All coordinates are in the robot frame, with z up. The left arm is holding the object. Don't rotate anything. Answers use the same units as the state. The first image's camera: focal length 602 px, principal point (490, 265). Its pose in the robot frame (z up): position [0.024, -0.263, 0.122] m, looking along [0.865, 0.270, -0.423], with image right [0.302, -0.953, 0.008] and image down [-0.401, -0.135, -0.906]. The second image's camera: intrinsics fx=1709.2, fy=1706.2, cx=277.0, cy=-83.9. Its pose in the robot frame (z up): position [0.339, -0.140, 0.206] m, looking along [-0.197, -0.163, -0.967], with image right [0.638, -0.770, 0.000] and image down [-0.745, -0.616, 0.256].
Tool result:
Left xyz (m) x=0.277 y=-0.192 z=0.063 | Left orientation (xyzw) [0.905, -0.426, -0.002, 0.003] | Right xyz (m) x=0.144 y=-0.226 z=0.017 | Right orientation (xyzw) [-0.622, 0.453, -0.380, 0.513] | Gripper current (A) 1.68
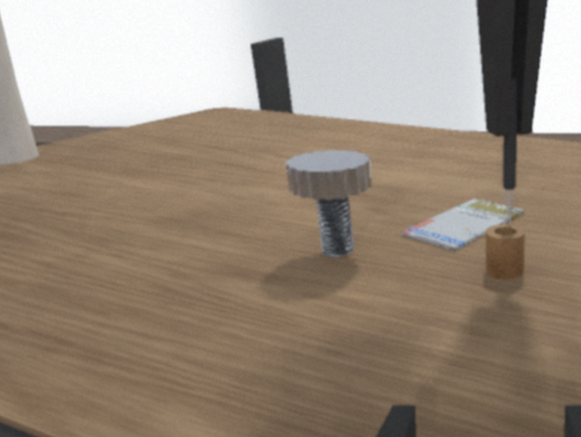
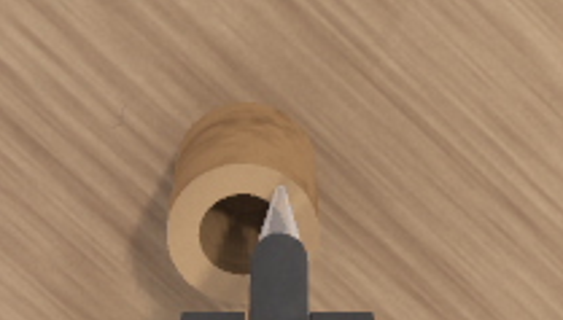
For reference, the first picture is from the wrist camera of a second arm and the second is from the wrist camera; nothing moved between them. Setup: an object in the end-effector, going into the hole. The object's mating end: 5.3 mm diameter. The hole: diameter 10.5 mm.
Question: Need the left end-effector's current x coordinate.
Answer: 0.277 m
